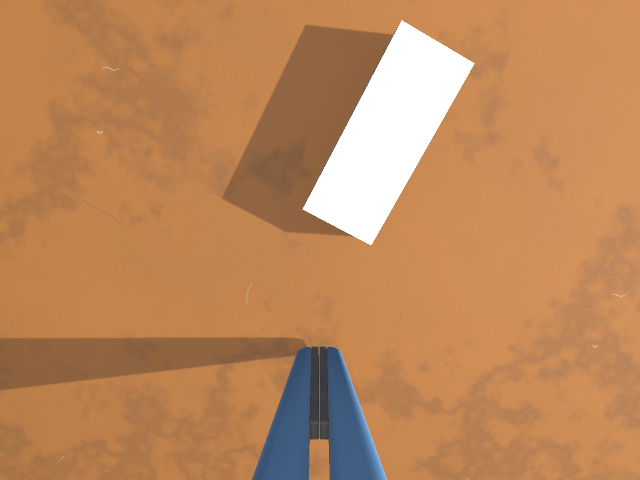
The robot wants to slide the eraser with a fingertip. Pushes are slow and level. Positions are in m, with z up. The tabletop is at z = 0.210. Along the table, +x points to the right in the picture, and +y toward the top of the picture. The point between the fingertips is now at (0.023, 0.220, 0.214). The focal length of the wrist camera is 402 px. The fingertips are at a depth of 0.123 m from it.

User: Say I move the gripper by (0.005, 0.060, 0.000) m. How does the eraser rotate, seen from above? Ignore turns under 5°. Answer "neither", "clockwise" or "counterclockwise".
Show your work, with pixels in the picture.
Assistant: The push goes from (319, 353) to (338, 154).
In the picture, it goes mostly up.
The center of mass is at (382, 139).
The push's line passes left of the center of mass.
Pushing up, left of the center of mass, turns it clockwise.
Answer: clockwise
